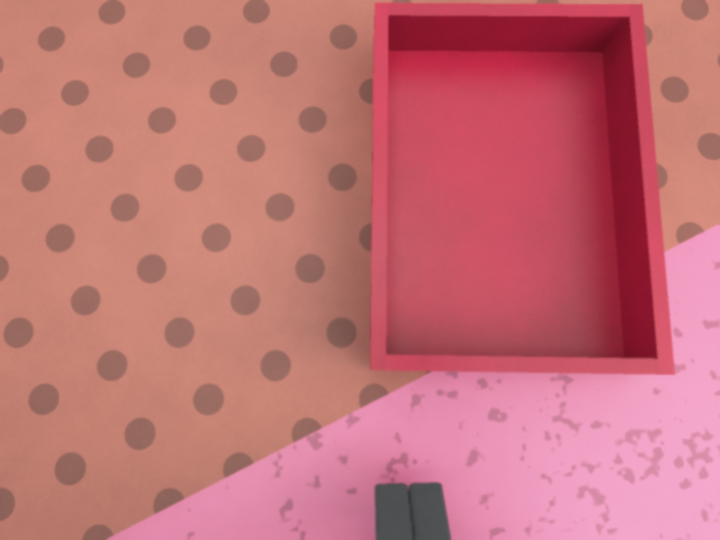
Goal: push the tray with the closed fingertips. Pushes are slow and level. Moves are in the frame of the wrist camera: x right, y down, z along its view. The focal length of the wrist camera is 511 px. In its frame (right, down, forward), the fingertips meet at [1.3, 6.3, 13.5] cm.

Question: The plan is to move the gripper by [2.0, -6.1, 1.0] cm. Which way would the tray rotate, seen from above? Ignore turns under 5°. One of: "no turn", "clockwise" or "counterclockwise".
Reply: no turn
